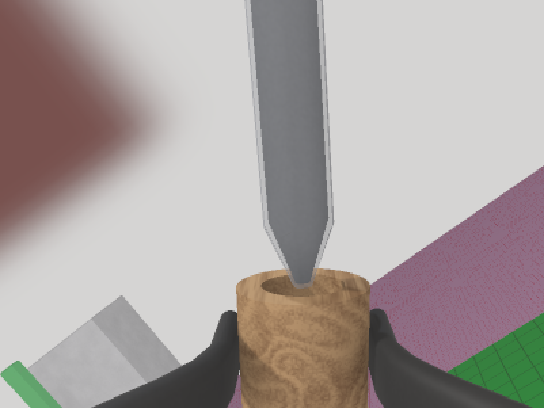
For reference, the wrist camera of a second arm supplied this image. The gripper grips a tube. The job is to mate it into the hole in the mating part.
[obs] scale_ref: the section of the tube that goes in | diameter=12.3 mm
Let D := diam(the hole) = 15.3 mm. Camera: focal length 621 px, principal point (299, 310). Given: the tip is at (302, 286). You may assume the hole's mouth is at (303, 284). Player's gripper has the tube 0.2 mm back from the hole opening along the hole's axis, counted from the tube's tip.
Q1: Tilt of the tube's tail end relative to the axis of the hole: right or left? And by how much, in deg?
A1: left, 3°

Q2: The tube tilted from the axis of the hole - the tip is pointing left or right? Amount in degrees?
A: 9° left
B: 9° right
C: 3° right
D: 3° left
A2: C

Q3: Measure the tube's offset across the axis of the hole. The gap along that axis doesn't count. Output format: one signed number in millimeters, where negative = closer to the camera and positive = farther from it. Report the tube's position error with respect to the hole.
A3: -1.9

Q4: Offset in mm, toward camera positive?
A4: 1.9 mm

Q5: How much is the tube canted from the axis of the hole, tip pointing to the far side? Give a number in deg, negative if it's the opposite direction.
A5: -1
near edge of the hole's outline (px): (303, 296)
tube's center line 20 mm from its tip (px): (295, 172)
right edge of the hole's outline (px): (344, 284)
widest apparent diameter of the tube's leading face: 17 px
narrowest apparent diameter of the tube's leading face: 4 px
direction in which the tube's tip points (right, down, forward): [0.07, 0.95, 0.29]
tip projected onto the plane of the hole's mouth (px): (303, 287)
